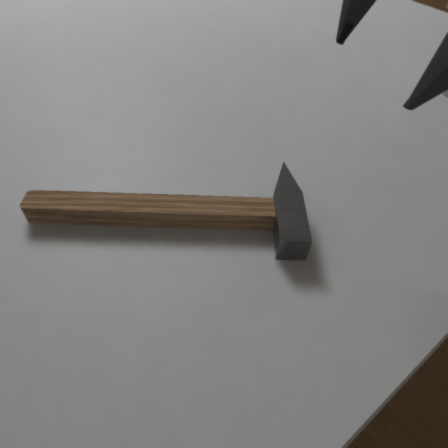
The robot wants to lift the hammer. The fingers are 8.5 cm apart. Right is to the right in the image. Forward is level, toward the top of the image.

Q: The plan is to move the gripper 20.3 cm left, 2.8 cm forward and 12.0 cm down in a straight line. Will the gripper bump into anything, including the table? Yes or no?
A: Yes
